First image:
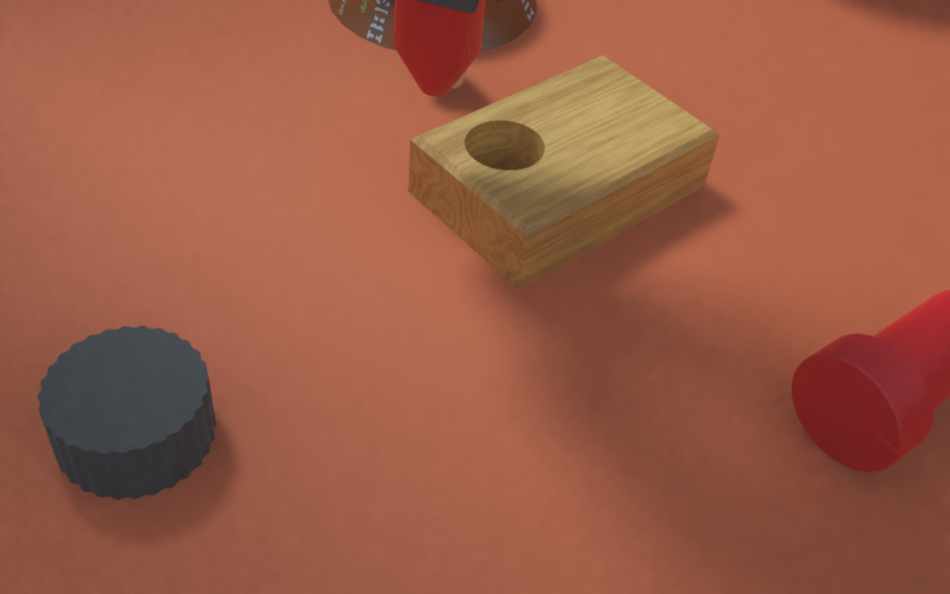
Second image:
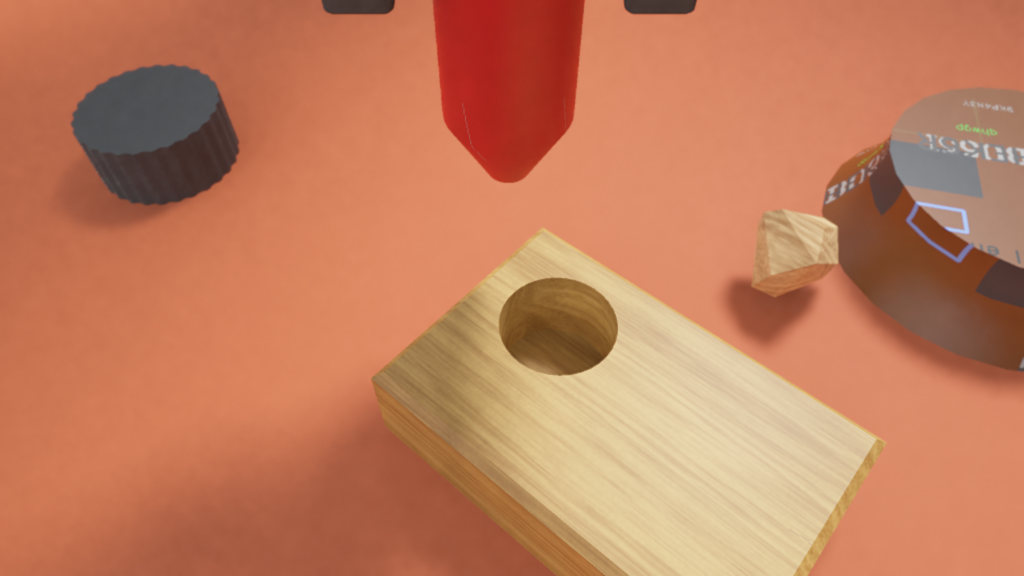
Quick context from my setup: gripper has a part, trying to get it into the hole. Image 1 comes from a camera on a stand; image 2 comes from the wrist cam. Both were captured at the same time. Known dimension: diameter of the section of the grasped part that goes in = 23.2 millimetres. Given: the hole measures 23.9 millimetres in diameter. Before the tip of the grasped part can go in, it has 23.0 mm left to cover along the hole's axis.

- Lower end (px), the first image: (434, 87)
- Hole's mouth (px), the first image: (504, 144)
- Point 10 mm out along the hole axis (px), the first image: (508, 117)
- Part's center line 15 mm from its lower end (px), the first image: (437, 40)
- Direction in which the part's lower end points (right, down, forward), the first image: [-0.08, 0.70, 0.71]
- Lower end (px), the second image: (508, 168)
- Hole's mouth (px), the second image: (558, 324)
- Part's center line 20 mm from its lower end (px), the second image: (508, 80)
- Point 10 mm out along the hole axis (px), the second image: (560, 293)
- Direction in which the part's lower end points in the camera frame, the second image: [0.00, 0.61, 0.79]
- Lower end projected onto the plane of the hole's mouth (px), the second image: (508, 247)
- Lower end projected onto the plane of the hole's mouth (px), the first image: (431, 154)

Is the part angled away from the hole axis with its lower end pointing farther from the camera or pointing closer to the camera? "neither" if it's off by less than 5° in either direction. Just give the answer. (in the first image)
neither

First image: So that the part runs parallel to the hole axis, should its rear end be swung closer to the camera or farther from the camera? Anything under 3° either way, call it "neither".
neither

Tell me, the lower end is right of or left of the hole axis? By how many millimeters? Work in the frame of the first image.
21.3 mm left

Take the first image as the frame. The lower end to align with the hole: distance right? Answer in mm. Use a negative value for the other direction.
21.3

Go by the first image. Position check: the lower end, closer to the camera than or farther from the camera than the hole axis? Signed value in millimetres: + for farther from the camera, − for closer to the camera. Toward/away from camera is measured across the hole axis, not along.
-7.6

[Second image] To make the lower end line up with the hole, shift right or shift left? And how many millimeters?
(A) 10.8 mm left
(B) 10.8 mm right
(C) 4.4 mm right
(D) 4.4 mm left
B

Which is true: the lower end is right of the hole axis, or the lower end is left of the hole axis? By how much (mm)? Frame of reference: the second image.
10.8 mm left
